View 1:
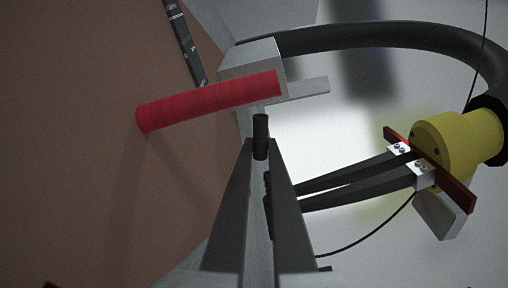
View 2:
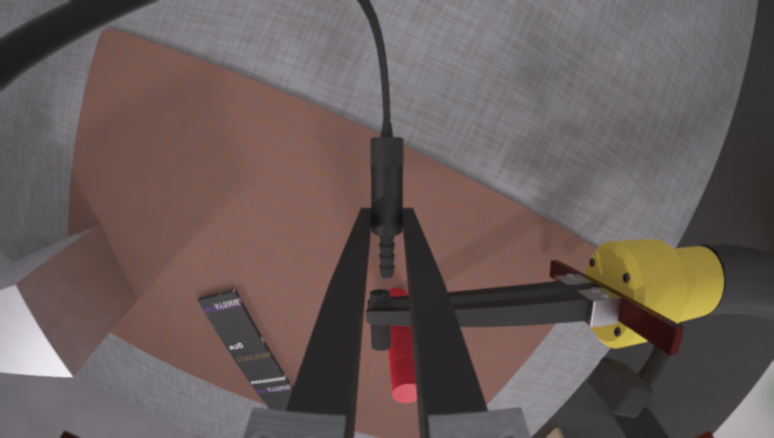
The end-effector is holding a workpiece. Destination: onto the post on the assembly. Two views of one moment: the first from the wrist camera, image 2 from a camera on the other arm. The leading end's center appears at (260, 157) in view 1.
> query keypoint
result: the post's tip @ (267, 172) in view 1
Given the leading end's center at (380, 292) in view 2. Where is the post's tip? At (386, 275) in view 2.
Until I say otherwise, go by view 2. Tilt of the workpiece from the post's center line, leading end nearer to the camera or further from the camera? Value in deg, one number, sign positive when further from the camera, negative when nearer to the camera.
10
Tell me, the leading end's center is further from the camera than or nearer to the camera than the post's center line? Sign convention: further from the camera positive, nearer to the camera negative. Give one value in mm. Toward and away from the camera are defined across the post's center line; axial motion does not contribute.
3.2
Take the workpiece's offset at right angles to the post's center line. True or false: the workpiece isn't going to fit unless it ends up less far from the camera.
True
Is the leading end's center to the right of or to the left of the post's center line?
left
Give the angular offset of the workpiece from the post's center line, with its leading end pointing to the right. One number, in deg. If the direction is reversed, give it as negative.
-1
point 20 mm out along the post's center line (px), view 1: (262, 145)
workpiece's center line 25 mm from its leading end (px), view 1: (260, 121)
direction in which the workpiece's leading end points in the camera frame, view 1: [0.00, 0.92, 0.40]
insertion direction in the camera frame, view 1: [0.17, 0.91, 0.37]
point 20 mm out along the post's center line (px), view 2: (386, 313)
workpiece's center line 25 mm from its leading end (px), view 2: (381, 339)
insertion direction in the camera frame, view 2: [0.00, -0.96, -0.28]
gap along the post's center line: 10.0 mm
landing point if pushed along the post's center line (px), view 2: (379, 272)
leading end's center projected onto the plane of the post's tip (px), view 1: (262, 170)
